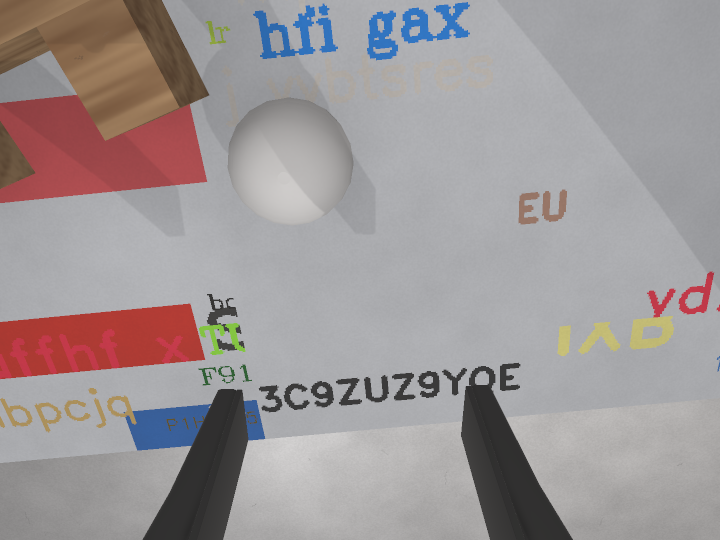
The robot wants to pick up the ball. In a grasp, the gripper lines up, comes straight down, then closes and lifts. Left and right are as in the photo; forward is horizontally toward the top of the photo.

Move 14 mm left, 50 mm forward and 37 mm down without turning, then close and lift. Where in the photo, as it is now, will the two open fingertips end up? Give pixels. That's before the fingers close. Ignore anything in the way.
[198, 172] and [396, 170]

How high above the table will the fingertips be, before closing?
19 mm

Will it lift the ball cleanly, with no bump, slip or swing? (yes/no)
yes

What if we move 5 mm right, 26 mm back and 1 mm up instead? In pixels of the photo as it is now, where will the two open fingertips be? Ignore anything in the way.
[273, 497] and [473, 493]

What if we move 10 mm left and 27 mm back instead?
[217, 498] and [416, 494]

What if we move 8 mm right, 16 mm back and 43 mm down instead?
[297, 365] and [455, 362]
